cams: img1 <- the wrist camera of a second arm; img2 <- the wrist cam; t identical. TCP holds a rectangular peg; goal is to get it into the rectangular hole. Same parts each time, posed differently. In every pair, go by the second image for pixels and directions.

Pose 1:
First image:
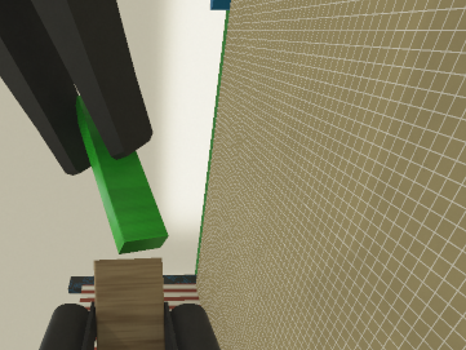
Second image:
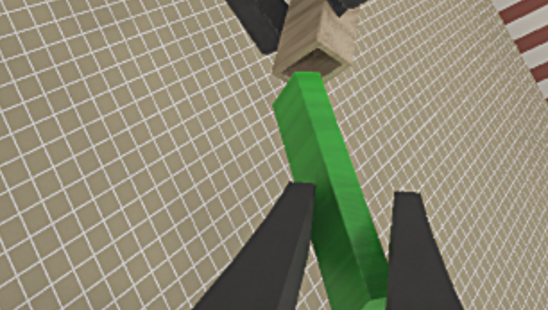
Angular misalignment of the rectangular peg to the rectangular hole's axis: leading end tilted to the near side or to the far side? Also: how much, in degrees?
1 deg to the near side
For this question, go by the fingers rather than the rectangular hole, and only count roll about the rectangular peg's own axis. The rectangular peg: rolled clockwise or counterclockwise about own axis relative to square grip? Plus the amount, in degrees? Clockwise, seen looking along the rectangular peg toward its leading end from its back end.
28 deg clockwise
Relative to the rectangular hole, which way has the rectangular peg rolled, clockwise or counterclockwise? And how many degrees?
14 deg counterclockwise
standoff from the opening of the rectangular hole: 4.0 mm

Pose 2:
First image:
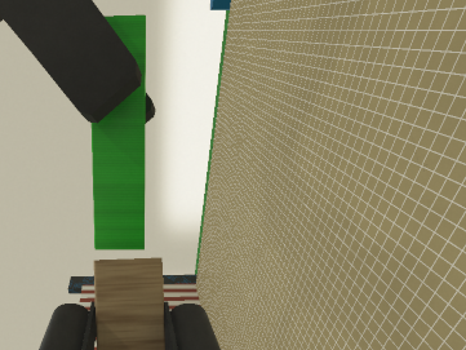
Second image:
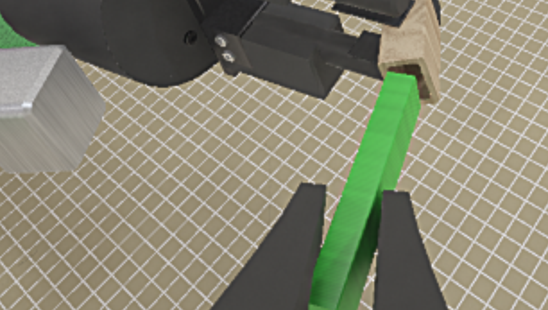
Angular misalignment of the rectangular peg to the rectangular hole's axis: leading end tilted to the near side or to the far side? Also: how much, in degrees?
5 deg to the near side
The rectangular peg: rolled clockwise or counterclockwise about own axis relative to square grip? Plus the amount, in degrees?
12 deg counterclockwise
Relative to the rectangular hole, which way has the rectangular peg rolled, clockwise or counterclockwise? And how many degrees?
8 deg clockwise
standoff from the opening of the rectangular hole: 3.5 mm

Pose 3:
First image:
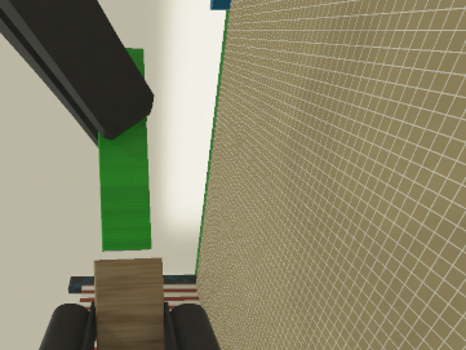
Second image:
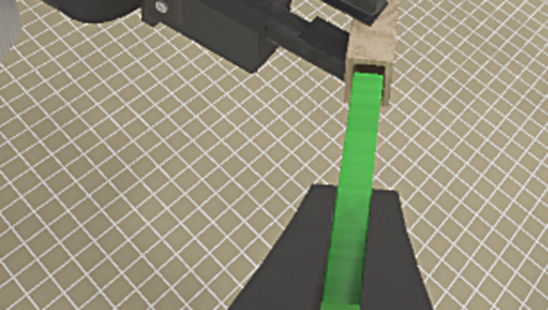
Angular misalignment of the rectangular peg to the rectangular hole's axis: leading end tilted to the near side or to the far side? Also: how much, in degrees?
0 deg
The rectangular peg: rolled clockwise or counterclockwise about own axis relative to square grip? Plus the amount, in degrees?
0 deg
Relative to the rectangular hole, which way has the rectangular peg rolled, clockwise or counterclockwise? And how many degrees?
0 deg
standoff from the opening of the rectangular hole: 2.7 mm

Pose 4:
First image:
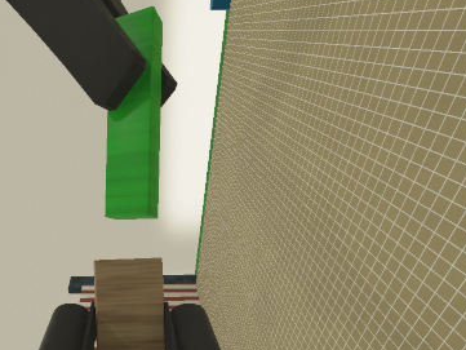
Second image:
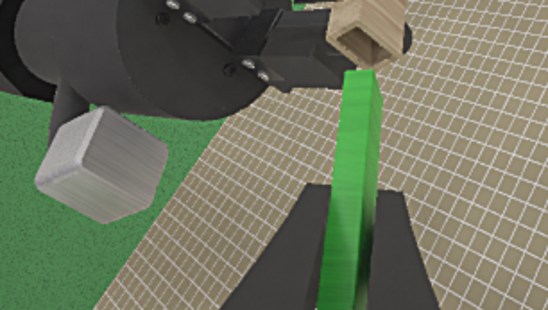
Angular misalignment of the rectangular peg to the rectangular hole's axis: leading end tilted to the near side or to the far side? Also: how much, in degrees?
4 deg to the near side
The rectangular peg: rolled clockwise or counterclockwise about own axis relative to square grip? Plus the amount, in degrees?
14 deg counterclockwise
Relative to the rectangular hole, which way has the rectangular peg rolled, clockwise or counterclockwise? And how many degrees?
31 deg clockwise
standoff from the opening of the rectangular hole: 12.2 mm

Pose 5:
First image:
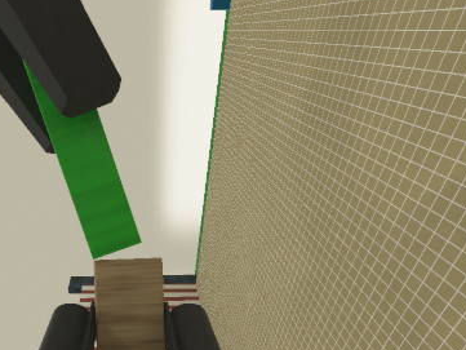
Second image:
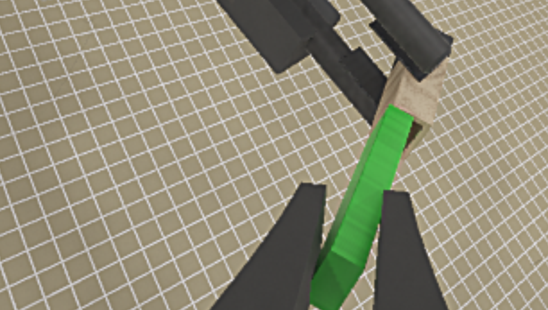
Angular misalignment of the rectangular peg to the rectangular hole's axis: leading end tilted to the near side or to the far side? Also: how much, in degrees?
18 deg to the far side
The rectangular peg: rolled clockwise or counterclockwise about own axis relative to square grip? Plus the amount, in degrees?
23 deg clockwise
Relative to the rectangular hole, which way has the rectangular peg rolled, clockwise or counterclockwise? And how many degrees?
1 deg counterclockwise
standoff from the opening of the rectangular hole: 2.6 mm

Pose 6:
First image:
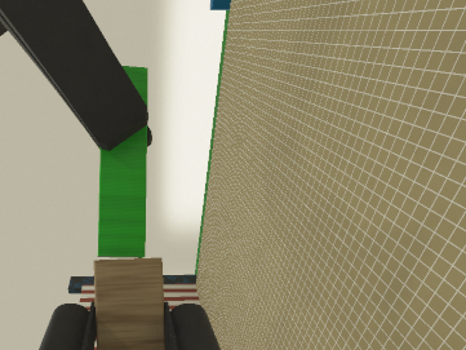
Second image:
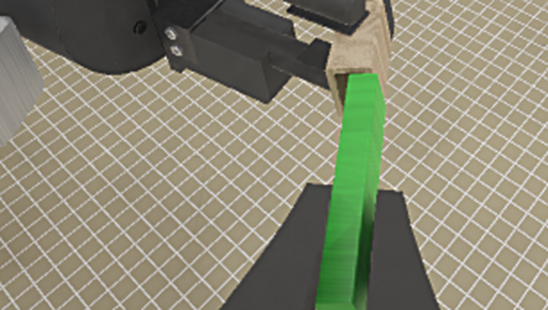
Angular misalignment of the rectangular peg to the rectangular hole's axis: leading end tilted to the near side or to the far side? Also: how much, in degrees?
3 deg to the near side
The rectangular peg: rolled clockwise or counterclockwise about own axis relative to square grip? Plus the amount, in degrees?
14 deg counterclockwise
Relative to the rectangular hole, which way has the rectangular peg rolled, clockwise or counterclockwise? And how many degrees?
1 deg counterclockwise
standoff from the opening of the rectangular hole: 0.8 mm
